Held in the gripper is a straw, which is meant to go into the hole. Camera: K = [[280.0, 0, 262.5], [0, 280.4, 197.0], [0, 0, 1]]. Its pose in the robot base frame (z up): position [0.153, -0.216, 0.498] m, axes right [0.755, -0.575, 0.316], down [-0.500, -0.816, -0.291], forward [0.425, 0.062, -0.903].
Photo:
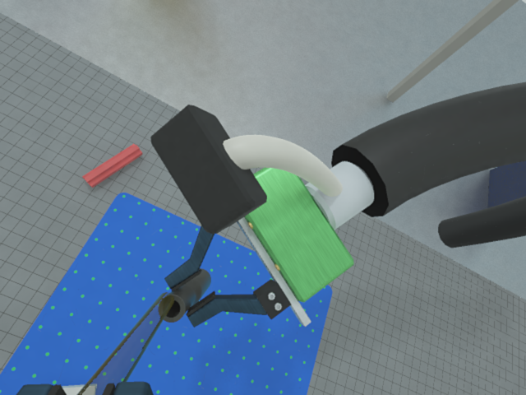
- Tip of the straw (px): x=166, y=300
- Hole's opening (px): x=171, y=308
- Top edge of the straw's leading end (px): x=166, y=292
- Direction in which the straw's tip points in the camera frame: [-0.14, 0.08, 0.99]
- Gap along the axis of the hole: 1.1 mm
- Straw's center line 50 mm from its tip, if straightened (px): x=131, y=330
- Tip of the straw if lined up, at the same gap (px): x=171, y=309
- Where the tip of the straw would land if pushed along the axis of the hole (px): x=166, y=299
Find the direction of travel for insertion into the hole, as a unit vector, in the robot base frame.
[0.34, 0.00, -0.94]
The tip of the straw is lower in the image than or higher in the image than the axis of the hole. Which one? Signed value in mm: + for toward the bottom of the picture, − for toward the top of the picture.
-5.4
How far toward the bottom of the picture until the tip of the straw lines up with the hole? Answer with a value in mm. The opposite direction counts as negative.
5.4
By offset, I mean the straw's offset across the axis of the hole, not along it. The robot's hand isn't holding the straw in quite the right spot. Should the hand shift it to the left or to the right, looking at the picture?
It should shift it to the right.
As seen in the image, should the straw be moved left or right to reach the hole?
Right
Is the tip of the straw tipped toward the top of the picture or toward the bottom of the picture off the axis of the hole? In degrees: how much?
Up, 1.1°
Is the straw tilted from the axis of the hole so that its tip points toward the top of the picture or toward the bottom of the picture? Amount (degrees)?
Up, 1.1°
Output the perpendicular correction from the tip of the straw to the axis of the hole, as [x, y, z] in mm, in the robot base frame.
[-0.4, -6.3, -0.1]
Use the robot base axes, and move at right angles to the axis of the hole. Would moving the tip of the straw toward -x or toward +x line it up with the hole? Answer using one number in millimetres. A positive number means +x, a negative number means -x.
-0.4
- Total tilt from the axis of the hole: 6.2°
